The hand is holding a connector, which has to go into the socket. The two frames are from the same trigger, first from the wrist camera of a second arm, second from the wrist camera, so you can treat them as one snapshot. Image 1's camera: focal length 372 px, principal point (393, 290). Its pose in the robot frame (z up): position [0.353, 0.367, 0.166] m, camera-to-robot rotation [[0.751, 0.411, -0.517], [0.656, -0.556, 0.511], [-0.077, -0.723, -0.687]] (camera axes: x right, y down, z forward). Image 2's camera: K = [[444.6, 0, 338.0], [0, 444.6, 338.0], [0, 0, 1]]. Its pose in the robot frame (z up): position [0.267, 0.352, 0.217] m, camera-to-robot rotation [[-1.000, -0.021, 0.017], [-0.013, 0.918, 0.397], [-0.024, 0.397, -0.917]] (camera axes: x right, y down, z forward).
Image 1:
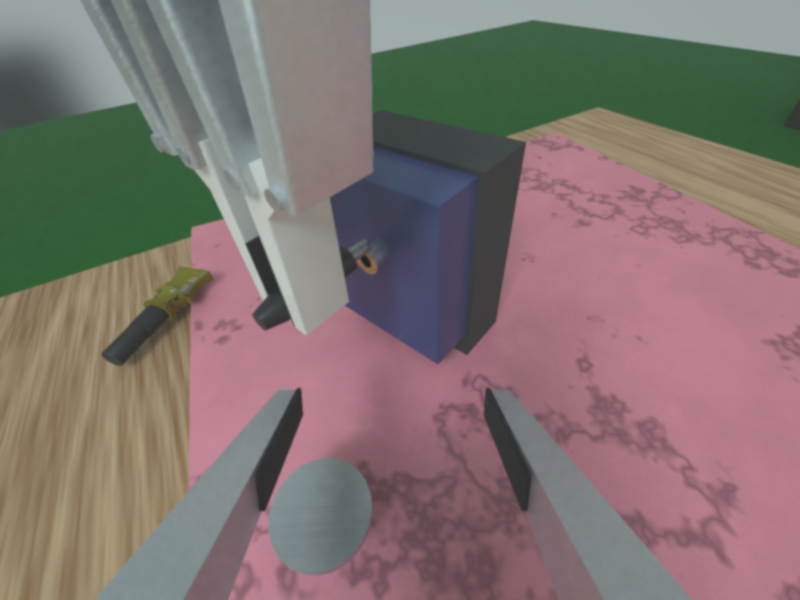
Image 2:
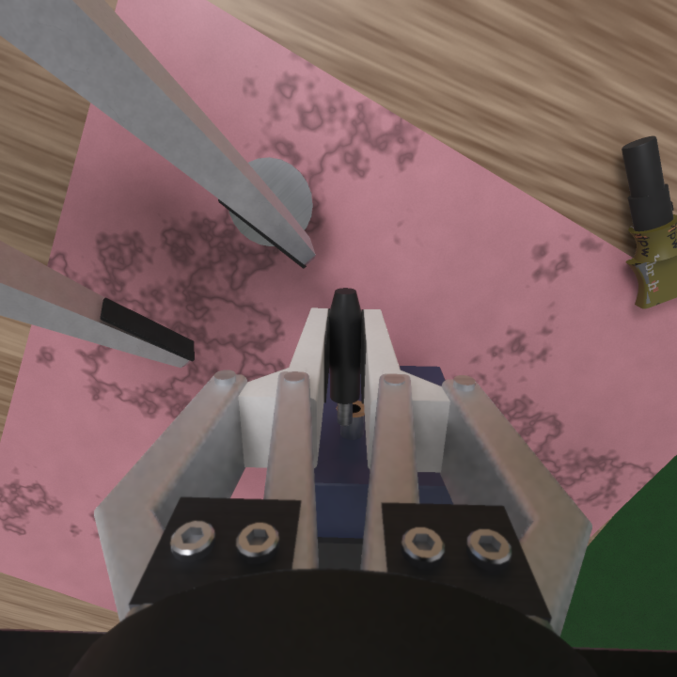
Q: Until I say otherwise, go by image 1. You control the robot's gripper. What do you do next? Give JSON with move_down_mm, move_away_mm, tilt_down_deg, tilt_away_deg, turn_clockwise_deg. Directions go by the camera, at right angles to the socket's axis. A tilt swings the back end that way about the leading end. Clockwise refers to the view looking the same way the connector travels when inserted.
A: {"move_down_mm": 5.0, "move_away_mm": 9.0, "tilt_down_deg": 0, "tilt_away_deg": 1, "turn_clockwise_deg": 0}
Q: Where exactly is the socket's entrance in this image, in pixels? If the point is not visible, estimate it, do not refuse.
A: (365, 261)
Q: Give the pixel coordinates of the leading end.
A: (367, 243)
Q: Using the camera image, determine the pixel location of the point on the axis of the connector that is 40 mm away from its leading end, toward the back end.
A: (281, 305)
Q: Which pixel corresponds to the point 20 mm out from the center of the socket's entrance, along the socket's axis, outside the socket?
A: (328, 289)
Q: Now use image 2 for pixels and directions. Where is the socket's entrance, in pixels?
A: (352, 408)
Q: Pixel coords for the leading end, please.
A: (344, 423)
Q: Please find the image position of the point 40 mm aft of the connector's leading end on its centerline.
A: (345, 317)
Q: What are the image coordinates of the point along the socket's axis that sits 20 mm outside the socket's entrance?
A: (354, 360)
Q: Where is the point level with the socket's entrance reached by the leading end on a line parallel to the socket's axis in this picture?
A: (344, 423)
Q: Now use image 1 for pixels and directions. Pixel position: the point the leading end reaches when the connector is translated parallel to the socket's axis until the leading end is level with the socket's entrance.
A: (367, 243)
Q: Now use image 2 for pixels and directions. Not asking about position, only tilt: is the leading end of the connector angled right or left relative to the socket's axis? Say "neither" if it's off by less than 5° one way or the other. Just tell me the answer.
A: neither
